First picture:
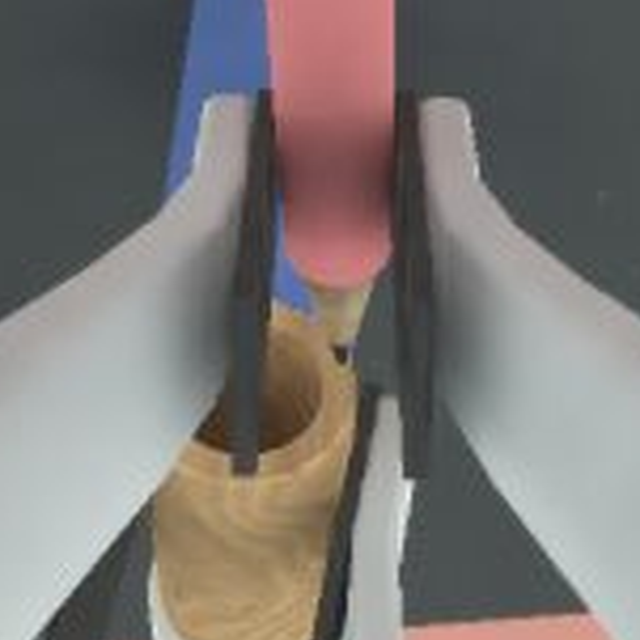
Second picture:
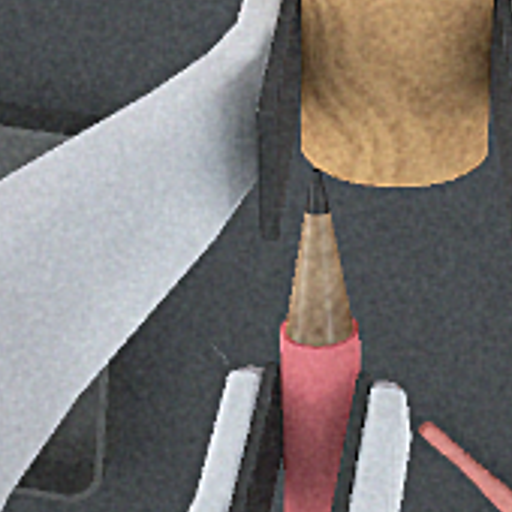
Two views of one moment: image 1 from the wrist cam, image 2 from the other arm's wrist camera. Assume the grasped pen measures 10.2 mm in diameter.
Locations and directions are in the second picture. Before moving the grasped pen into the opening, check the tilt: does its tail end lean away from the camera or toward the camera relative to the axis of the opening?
toward
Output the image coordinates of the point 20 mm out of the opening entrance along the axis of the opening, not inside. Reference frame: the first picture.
[240, 273]
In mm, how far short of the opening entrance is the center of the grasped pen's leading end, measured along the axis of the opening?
4.3 mm
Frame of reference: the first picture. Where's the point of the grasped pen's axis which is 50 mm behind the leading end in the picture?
[331, 45]
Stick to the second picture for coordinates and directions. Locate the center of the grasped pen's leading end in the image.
[316, 170]
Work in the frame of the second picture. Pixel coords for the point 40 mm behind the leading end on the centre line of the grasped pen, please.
[321, 453]
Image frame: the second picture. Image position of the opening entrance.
[394, 146]
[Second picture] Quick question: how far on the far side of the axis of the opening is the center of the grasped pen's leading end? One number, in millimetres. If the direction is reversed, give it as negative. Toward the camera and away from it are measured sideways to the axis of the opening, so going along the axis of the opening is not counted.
2.5
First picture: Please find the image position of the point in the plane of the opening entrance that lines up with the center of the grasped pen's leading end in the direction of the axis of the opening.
[341, 384]
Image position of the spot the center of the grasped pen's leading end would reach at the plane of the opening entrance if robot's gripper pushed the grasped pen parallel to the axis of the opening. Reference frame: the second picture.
[316, 138]
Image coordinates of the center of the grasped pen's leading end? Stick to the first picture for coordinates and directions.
[341, 361]
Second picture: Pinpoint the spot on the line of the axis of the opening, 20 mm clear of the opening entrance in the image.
[391, 291]
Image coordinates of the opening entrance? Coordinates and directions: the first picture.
[245, 387]
